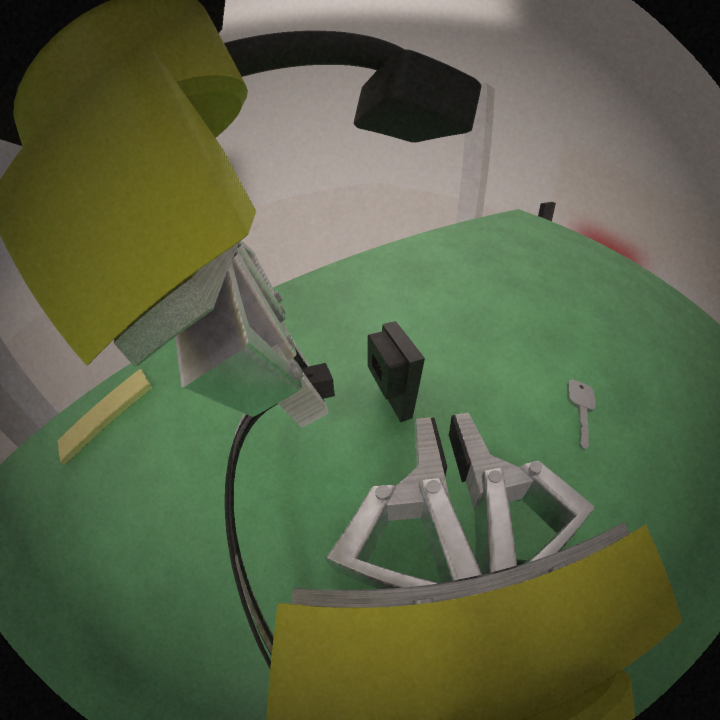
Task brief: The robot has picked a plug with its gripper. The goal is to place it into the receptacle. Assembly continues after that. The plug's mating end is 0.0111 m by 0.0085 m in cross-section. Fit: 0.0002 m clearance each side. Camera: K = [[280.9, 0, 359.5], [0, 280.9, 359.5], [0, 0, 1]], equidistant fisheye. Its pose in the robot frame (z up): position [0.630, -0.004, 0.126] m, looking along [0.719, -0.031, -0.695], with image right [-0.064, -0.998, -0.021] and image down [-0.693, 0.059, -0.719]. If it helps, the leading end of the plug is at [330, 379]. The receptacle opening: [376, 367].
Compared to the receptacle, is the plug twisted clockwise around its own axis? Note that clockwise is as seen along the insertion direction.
No
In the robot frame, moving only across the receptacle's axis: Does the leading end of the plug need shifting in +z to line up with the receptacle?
No
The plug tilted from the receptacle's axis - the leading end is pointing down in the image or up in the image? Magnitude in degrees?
Down, 3°
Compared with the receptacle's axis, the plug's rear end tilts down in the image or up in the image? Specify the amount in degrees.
Up, 3°
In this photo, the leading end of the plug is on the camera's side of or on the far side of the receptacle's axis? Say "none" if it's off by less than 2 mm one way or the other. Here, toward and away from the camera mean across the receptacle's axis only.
Camera's side
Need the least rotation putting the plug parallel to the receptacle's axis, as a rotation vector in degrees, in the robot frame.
[-3, -1, 1]
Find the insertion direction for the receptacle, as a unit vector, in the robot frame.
[0.29, -0.96, 0.00]
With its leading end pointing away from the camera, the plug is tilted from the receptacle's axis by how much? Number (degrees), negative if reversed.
1
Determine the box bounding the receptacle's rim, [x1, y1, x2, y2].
[372, 352, 382, 382]
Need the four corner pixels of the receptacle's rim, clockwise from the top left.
[372, 352], [382, 368], [381, 382], [372, 365]
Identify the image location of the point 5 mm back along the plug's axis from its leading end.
[318, 381]
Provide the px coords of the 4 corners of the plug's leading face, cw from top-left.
[326, 362], [333, 378], [335, 396], [328, 379]
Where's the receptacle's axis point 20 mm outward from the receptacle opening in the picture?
[336, 378]
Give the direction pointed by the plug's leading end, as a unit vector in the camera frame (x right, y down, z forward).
[0.94, -0.21, 0.26]
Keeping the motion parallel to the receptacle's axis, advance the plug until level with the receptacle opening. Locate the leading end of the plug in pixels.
[388, 362]
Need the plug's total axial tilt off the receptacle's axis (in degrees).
3°
